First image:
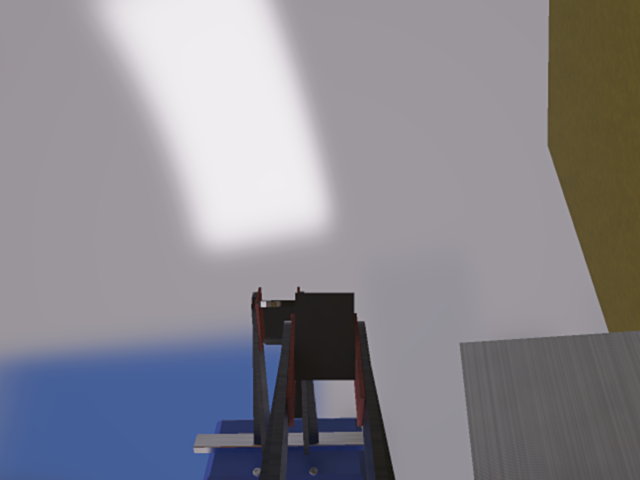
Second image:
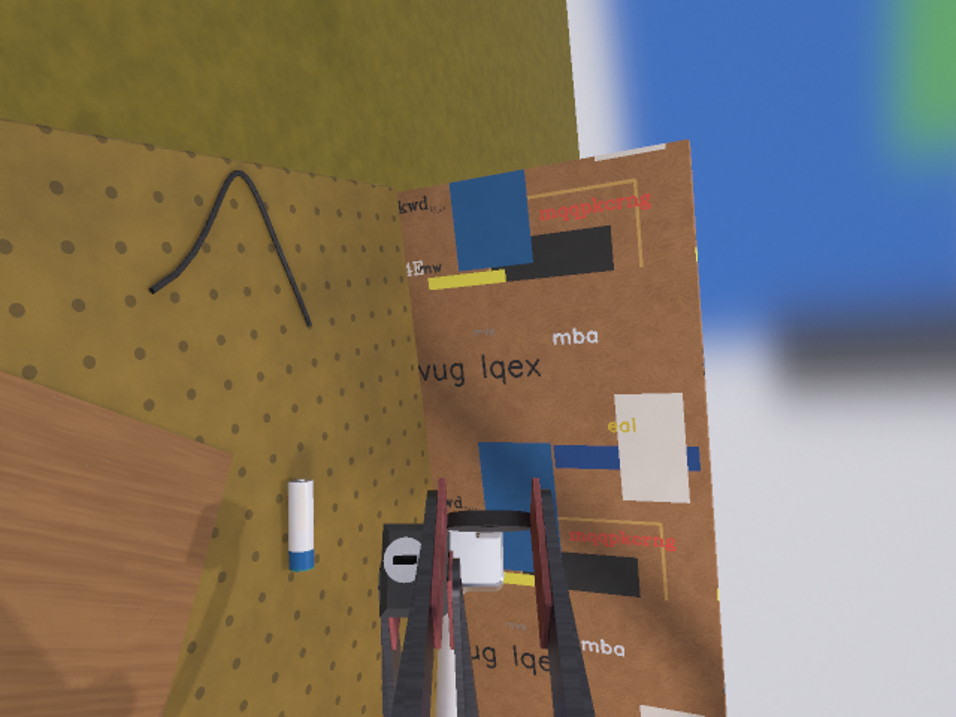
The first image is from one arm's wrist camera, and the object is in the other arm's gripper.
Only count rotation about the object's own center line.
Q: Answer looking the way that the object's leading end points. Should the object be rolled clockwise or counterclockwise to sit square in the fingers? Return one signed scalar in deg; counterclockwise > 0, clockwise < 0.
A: 0
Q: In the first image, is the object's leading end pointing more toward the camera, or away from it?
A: toward
